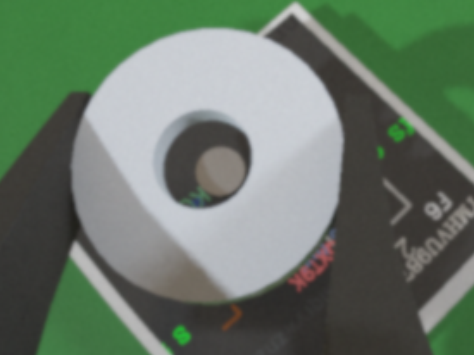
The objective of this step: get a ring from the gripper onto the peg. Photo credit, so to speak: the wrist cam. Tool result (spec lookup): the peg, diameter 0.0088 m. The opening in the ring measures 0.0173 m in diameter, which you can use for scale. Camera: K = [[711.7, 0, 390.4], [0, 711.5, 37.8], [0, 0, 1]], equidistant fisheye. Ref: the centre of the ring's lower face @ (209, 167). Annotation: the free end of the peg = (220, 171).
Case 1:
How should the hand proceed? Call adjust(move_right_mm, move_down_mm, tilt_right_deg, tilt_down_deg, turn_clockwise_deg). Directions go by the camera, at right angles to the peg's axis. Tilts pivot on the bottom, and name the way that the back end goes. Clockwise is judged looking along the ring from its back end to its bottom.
adjust(1.4, 0.0, 3, 0, 0)

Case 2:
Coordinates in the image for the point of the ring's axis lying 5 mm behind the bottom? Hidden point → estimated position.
(202, 159)

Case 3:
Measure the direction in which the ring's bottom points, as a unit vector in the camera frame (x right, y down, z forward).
[0.00, 0.42, 0.91]

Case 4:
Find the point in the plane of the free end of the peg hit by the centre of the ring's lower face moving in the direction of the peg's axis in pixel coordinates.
(212, 170)

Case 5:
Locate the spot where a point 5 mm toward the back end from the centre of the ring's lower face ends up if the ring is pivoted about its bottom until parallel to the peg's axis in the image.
(204, 159)
